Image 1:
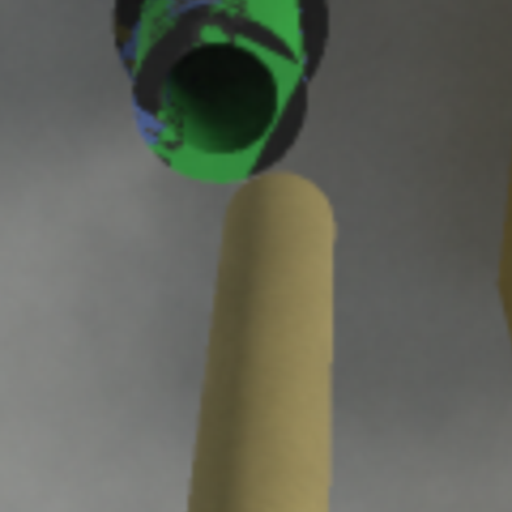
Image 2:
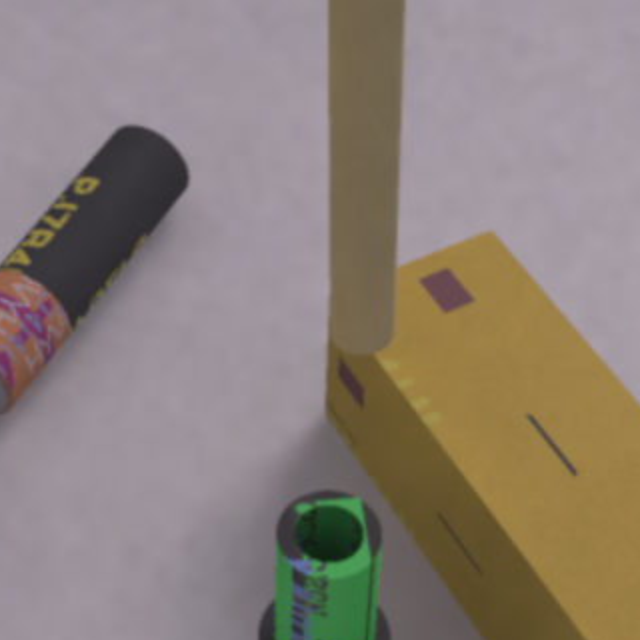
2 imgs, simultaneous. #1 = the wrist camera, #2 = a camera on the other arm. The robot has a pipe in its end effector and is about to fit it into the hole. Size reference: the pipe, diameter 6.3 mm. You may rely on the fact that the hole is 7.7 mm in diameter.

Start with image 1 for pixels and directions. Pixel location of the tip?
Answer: (279, 225)
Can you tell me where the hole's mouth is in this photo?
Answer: (220, 98)
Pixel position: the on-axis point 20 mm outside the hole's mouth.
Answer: (219, 184)
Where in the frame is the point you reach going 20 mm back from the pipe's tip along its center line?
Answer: (270, 340)
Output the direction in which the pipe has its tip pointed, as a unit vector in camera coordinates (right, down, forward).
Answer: [0.02, -0.20, 0.98]
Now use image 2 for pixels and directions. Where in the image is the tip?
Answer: (362, 330)
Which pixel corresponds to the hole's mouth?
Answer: (329, 533)
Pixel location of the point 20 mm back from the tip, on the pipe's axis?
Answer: (364, 187)
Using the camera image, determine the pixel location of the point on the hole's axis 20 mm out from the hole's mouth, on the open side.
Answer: (334, 420)
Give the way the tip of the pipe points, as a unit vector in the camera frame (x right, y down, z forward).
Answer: [0.05, 0.66, 0.75]
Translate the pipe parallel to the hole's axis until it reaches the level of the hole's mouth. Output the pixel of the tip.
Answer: (350, 514)
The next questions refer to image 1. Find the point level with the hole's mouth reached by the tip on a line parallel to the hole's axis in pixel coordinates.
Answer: (272, 86)
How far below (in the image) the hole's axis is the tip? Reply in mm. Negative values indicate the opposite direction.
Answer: -0.8
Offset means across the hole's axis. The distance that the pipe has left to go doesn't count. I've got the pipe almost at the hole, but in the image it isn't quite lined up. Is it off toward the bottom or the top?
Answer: top
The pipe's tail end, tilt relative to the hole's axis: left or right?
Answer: Left
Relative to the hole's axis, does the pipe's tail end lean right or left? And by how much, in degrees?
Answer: 2.0° left
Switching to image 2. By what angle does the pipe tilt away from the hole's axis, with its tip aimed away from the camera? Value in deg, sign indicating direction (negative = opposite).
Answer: 1.1
